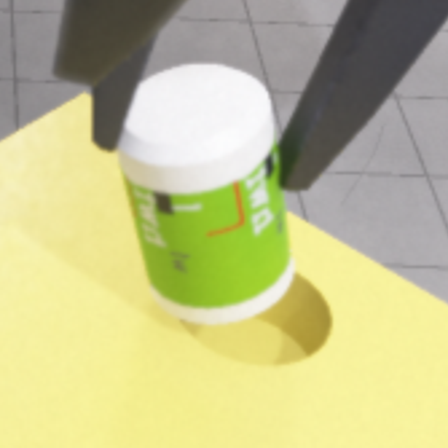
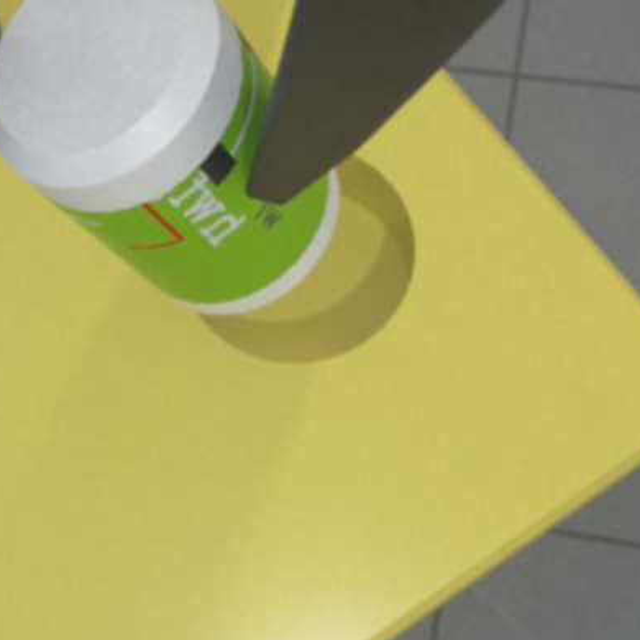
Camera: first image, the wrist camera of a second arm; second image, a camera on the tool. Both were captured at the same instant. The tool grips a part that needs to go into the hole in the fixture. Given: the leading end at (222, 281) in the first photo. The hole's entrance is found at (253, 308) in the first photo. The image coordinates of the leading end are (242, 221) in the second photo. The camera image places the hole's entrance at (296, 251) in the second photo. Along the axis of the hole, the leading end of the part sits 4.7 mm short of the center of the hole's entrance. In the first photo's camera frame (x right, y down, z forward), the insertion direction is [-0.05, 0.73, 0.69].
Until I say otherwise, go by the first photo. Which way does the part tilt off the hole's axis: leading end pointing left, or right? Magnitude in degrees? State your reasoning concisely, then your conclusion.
Leading end at (222, 281)
30 mm back along its center line: (192, 130)
If it were straight, that would be at (261, 126)
The difference has a component of 65.6 px left
At about 7.17 px/mm, that's 65.6 / 7.17 = 9.1 mm
Its rear end leans asin(9.1 / 30) = 18° that way, so its leading end points right
So: right, 18°
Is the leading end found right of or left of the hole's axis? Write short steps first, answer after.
Leading end at (222, 281), hole at (253, 308)
Gap along the axis ≈ 4.7 mm
Pushed straight in, it lands at (217, 303)
Its miss has a component of 36.1 px left
Scale that way ≈ 6.45 px/mm
Offset = 36.1 / 6.45 = 5.6 mm
So: left
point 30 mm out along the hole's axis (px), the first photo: (294, 158)
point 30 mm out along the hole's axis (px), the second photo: (286, 132)
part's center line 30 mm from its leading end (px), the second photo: (111, 81)
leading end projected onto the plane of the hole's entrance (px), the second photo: (245, 236)
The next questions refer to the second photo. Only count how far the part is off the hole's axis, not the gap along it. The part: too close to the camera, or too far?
Too far
